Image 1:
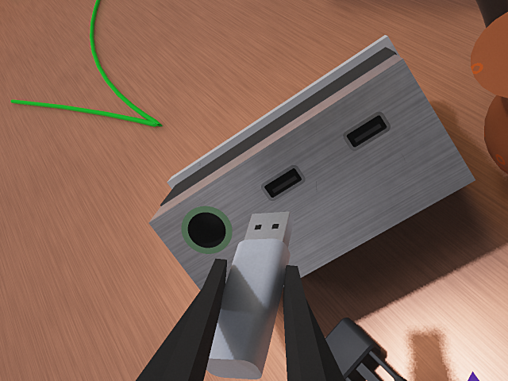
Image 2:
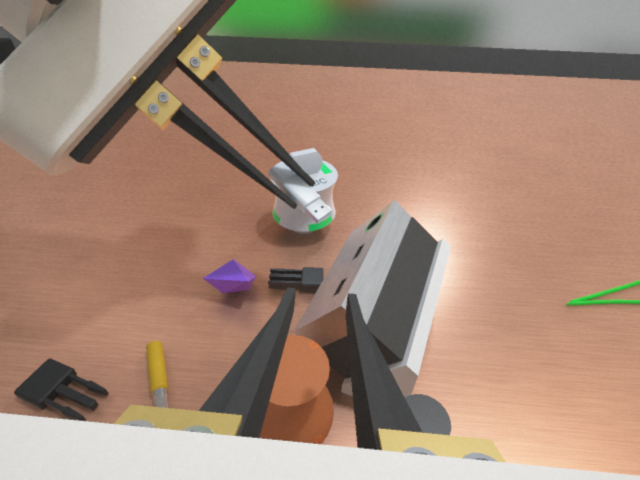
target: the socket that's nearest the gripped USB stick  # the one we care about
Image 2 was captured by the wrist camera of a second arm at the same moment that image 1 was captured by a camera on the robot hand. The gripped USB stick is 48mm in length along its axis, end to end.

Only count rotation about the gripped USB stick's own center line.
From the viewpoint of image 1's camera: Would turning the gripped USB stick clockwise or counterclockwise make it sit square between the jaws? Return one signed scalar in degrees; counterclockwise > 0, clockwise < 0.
-22
